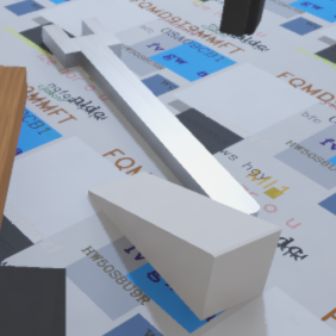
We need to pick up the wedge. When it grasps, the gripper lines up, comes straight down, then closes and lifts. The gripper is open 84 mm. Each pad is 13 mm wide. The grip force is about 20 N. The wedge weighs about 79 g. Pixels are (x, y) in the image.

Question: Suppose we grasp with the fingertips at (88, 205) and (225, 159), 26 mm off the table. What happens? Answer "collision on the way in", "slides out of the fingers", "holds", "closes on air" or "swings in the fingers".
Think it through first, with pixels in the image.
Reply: Way in: clear.
Between the pads: nothing. They close 7 mm short of it.
Answer: closes on air
